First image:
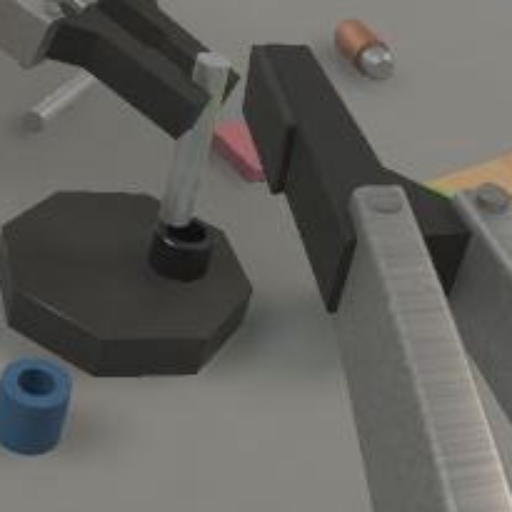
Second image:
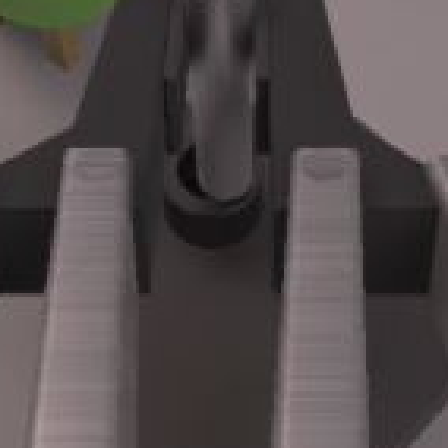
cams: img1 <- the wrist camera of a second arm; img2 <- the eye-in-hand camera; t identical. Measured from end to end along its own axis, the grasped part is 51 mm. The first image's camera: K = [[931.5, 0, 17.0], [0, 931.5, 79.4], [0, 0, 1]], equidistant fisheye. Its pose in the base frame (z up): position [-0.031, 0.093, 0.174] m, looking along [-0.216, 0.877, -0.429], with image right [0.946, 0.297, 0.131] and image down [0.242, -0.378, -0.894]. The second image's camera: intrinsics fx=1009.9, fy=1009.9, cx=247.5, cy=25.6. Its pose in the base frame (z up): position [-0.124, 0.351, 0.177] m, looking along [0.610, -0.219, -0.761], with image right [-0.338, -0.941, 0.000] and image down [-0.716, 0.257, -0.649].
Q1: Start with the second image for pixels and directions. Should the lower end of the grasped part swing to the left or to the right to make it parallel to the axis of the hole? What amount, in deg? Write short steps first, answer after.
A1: Lower end at (225, 175)
30 mm back along its center line: (221, 66)
If it were straight, that would be at (221, 66)
The difference has a component of 0.0 px to the right
At about 6.82 px/mm, that's 0.0 / 6.82 = 0.0 mm
Its back end leans asin(0.0 / 30) = 0° that way
So: 0 deg
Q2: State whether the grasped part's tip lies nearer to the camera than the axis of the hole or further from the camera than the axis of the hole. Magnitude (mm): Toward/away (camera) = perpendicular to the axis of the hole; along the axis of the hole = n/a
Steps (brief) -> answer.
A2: The second image: lower end at (225, 175), hole at (211, 169)
The first image: lower end at (174, 217), hole at (186, 230)
Let g be the gap along the axis, d the offset away from the second image's camera, and s the offset to the right in the second image
s ≈ 2.3 mm
In the second image it looks -1.3 mm out along the axis: 0.54 g + 0.84 d - 0.01 s = -1.3
In the first image it looks 2.8 mm out along the axis: 0.84 g - 0.15 d - 0.51 s = 2.8
Solving: g = 4.0 mm, d = -4.1 mm
So: Nearer, 4.1 mm
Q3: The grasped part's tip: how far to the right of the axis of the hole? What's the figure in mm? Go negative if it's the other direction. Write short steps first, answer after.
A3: Lower end at (225, 175), hole at (211, 169)
Gap along the axis ≈ 4.0 mm
Pushed straight in, it lands at (225, 188)
Its miss has a component of 13.3 px to the right
Scale that way ≈ 5.77 px/mm
Offset = 13.3 / 5.77 = 2.3 mm
So: 2.3
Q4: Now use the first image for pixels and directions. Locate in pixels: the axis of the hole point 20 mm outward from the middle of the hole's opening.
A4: (202, 172)
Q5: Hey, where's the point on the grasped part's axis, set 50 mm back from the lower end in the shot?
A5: (213, 61)
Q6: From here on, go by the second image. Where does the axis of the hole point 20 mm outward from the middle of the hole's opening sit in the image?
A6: (208, 101)
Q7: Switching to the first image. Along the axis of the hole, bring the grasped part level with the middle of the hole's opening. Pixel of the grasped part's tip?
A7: (171, 228)
